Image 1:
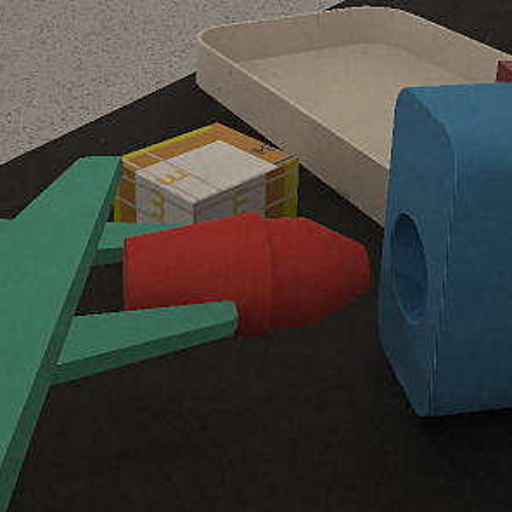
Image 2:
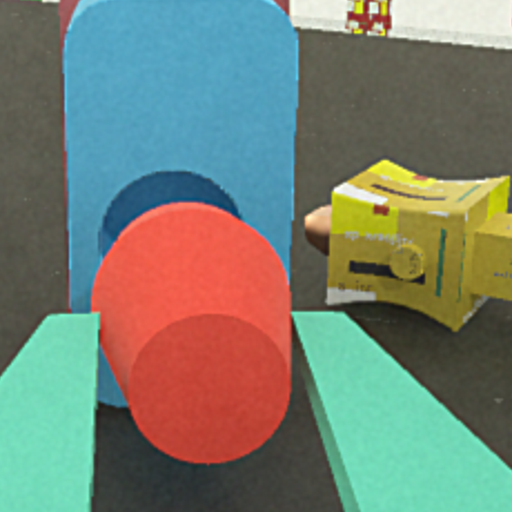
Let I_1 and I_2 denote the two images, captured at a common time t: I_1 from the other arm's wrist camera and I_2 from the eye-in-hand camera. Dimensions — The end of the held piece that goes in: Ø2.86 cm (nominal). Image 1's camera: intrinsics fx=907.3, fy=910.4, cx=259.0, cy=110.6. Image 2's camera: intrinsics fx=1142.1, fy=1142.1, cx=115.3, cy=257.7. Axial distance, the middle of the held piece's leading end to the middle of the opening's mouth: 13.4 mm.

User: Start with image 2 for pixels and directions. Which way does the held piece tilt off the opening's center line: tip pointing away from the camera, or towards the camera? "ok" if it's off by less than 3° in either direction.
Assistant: ok
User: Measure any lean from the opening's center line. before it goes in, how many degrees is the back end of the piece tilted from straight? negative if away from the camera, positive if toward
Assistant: +2°
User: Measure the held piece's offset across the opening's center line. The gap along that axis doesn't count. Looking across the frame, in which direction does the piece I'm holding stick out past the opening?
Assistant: To the right.
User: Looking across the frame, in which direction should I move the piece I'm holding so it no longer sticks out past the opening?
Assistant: To the left.
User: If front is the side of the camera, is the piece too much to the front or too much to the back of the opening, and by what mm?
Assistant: Too much to the front, 2 mm.
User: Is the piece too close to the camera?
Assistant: Yes.
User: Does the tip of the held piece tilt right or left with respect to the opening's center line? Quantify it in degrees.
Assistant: 1° left
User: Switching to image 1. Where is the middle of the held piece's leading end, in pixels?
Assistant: (362, 268)
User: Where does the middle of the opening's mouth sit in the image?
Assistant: (407, 268)
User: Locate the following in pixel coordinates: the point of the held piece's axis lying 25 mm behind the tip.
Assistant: (271, 273)
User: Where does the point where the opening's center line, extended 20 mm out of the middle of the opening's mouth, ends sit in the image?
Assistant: (337, 274)
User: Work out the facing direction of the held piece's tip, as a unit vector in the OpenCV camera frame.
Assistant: [0.98, -0.02, 0.22]
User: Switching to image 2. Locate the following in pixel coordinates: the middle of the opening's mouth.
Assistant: (172, 242)
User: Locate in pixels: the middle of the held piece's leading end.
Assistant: (179, 255)
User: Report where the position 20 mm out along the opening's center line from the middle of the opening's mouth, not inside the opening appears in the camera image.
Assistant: (176, 276)
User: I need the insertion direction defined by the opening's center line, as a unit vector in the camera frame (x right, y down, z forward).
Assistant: [0.01, -0.33, 0.94]
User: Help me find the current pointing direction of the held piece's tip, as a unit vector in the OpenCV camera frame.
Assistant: [-0.01, -0.29, 0.96]
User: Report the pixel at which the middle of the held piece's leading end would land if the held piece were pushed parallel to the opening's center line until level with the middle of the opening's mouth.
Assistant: (176, 233)
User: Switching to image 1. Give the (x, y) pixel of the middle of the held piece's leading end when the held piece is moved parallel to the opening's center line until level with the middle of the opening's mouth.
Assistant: (409, 263)
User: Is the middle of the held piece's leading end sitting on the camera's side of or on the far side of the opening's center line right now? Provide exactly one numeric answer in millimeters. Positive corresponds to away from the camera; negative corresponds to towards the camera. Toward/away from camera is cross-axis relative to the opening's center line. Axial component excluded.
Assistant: -2
